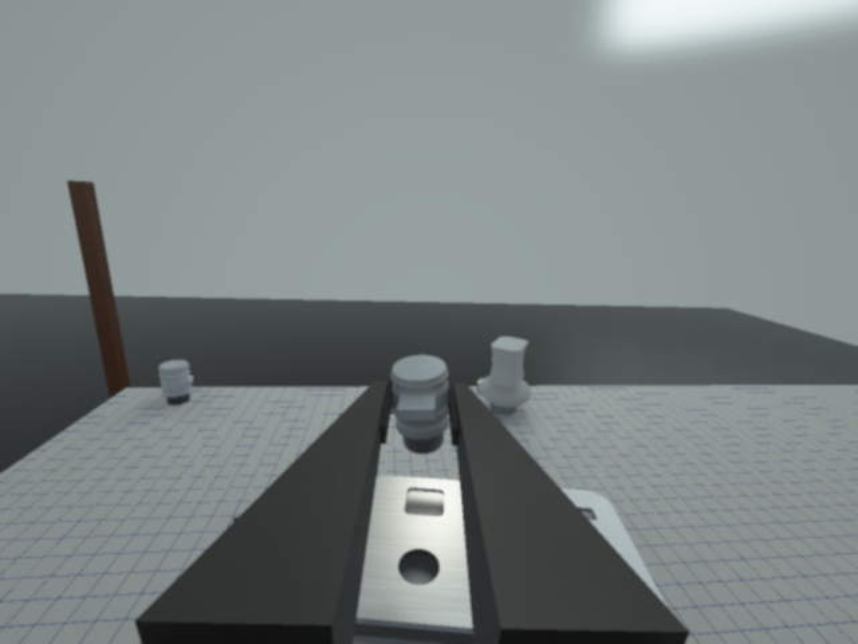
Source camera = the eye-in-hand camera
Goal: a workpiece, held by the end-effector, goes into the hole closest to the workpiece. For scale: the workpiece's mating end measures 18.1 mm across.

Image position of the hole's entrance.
(419, 565)

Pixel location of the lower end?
(423, 440)

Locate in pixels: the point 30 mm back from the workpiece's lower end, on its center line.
(420, 381)

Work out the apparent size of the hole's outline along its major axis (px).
42 px

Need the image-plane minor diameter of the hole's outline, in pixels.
36 px

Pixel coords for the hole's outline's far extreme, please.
(419, 548)

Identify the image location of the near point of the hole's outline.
(418, 585)

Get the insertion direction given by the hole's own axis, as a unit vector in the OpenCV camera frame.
[-0.04, 0.96, 0.27]

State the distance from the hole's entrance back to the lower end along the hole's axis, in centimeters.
6.90 cm

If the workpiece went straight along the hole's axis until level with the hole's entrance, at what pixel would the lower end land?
(417, 565)

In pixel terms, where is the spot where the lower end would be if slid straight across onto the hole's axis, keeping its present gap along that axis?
(424, 441)

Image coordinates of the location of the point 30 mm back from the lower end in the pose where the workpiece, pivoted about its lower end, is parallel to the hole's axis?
(426, 377)

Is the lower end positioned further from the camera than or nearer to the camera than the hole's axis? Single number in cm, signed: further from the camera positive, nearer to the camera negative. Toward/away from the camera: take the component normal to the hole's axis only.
0.01

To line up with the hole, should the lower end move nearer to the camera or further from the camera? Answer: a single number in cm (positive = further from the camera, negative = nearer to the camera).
-0.01

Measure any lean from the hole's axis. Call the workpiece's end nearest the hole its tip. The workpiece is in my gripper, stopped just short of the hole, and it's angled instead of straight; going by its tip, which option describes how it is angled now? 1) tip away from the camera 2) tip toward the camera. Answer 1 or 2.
1

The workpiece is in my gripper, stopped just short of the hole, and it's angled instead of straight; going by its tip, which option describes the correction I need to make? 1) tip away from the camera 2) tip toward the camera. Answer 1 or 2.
2
